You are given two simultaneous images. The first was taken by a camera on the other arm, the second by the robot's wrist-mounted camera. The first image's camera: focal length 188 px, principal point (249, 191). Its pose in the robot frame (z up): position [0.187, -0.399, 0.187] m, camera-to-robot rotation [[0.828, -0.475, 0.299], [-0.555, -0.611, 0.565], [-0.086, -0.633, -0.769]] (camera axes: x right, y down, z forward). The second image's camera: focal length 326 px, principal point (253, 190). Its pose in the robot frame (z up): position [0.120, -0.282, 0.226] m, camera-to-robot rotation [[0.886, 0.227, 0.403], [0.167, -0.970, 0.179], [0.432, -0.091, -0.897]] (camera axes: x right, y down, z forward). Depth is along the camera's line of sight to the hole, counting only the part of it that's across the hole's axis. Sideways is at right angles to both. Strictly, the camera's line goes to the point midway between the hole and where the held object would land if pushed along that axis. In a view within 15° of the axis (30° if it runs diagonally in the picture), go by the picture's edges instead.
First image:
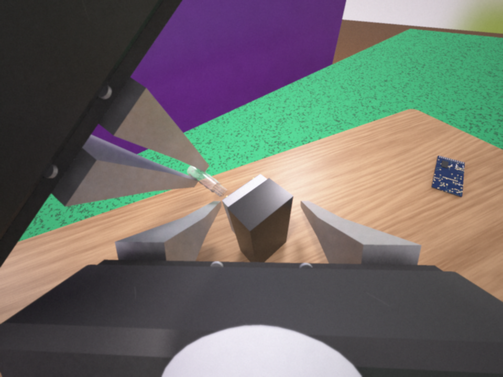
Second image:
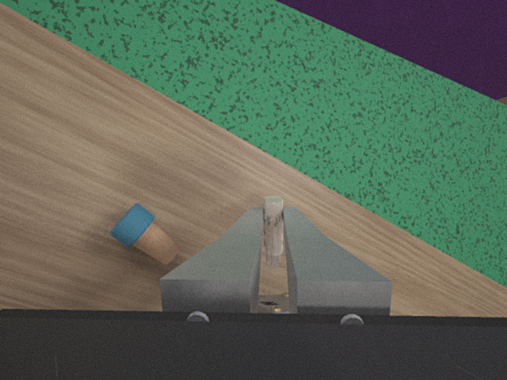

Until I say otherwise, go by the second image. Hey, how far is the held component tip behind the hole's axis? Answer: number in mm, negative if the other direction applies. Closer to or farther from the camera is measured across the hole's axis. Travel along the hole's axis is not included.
+3.5
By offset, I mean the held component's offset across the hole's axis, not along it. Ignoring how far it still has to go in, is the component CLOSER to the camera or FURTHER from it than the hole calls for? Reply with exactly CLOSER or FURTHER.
FURTHER
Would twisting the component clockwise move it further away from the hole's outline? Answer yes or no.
Yes
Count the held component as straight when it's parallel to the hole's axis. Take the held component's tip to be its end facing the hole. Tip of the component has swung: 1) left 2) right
2
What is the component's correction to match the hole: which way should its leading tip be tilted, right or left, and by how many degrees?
Left, 3.4 degrees
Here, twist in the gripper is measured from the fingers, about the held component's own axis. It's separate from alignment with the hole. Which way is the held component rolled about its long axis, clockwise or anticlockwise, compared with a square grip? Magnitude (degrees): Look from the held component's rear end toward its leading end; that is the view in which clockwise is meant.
Unclear from this view: probably between 15.0° clockwise and 20.0° anticlockwise. I'd look again from closer, or from another side.
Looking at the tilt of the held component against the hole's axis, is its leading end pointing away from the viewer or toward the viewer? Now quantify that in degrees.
21.0° away
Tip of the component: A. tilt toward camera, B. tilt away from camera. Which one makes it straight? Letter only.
A
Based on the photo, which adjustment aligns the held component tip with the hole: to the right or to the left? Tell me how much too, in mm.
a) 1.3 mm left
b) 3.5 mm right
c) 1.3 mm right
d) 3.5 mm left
a
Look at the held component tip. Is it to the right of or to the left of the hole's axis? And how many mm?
1.3 mm right
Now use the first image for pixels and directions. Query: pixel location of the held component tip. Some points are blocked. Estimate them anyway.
(224, 193)
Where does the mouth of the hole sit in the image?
(235, 207)
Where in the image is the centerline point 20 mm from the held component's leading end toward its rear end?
(207, 181)
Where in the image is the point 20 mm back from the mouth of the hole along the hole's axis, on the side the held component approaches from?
(222, 194)
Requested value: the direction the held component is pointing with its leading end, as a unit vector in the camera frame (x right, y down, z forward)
[0.80, 0.57, -0.19]
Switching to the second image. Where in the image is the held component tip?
(273, 264)
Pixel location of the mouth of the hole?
(268, 303)
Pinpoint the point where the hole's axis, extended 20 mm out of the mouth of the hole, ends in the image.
(271, 267)
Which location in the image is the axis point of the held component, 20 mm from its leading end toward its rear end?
(273, 232)
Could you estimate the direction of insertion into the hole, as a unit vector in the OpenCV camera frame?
[-0.07, 0.99, -0.13]
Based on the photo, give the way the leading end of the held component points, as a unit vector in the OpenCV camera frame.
[0.02, 0.97, 0.23]
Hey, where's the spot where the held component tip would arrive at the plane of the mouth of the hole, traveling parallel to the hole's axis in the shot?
(271, 302)
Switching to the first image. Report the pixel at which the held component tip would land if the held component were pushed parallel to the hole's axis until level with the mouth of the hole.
(238, 207)
